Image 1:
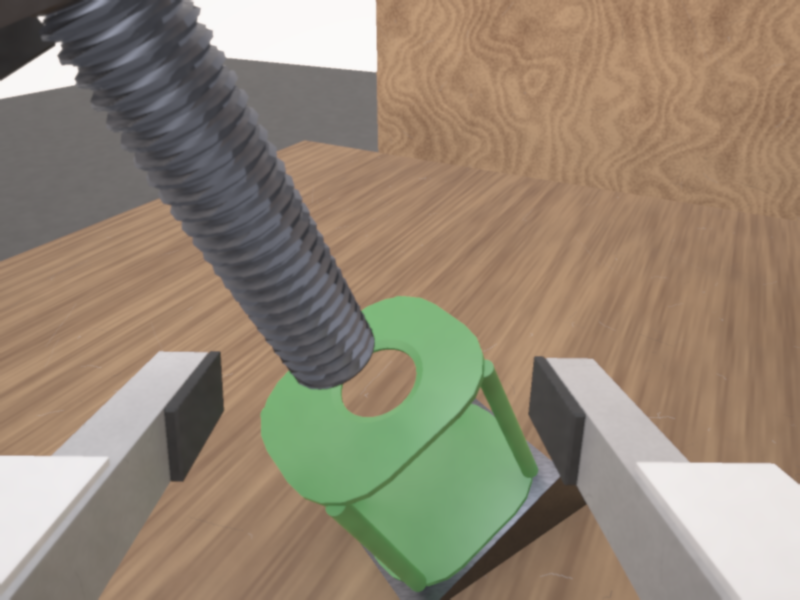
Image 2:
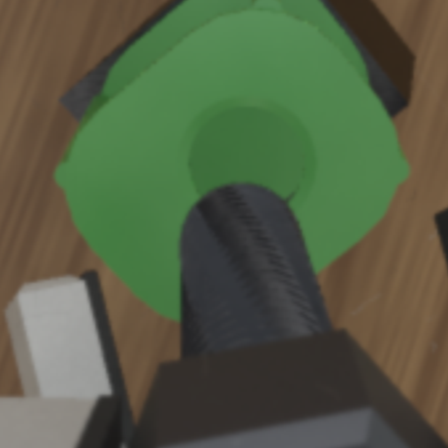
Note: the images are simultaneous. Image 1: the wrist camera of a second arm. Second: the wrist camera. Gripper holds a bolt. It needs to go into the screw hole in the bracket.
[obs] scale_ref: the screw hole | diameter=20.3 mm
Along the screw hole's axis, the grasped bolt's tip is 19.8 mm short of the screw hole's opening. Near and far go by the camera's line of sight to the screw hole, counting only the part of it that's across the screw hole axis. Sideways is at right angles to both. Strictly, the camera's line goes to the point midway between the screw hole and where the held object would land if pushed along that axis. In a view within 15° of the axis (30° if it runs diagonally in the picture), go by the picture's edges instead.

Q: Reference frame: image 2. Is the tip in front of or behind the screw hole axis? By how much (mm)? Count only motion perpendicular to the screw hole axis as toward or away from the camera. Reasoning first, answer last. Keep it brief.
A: Image 2: tip at (240, 239), screw hole at (246, 165)
Image 1: tip at (334, 353), screw hole at (376, 378)
Let g be the gap along the axis, d the offset away from image 2's camera, and s the offset to the right in image 2
s ≈ -1.0 mm
In image 2 it looks 11.7 mm out along the axis: 0.27 g + 0.96 d + 0.01 s = 11.7
In image 1 it looks 9.6 mm out along the axis: 0.67 g - 0.63 d - 0.39 s = 9.6
Solving: g = 19.9 mm, d = 6.6 mm
So: behind, 6.6 mm

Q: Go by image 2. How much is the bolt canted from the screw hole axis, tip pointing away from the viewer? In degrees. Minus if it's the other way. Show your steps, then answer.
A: Tip at (240, 239)
50 mm back along its center line: (260, 368)
If it were straight, that would be at (239, 375)
The difference has a component of 6.7 px toward the viewer
At about 7.45 px/mm, that's 6.7 / 7.45 = 0.9 mm
Its back end leans asin(0.9 / 50) = 1° that way, so its tip points away from the viewer
So: 1

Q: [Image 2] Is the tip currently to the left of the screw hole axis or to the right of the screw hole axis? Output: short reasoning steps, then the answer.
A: Tip at (240, 239), screw hole at (246, 165)
Gap along the axis ≈ 19.8 mm
Pushed straight in, it lands at (240, 201)
Its miss has a component of 6.0 px to the left
Scale that way ≈ 5.73 px/mm
Offset = 6.0 / 5.73 = 1.0 mm
So: left
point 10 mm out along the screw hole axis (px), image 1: (359, 355)
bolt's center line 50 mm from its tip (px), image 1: (210, 160)
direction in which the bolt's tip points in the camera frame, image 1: [0.31, 0.67, 0.67]
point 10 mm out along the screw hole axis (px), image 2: (247, 181)
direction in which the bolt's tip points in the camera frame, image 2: [-0.12, -0.35, 0.93]
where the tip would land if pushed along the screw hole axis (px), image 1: (370, 402)

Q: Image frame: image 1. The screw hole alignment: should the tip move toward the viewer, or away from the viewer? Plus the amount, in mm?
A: away, 4.9 mm

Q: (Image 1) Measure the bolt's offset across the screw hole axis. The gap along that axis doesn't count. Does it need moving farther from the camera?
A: Yes.

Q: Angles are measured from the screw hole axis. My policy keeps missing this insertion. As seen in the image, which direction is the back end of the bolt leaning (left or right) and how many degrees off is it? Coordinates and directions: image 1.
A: Right, 3 degrees

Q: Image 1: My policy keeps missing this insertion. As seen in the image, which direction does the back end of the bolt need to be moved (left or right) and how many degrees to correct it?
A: Left, 3 degrees
